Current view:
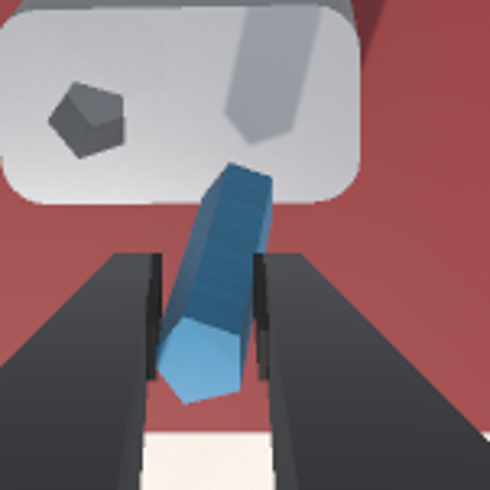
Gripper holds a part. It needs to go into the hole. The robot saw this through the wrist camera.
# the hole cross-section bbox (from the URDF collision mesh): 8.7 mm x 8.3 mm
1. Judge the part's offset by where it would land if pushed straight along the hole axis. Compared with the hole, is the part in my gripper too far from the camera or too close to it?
It's too far from the camera.

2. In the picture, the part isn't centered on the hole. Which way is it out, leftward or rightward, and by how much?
Rightward, 17 mm

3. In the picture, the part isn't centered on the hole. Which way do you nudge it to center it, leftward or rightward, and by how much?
Leftward, 17 mm

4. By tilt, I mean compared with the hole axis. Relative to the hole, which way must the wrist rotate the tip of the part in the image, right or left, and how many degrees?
Left, 3 degrees

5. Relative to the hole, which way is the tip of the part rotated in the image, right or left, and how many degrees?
Right, 3 degrees
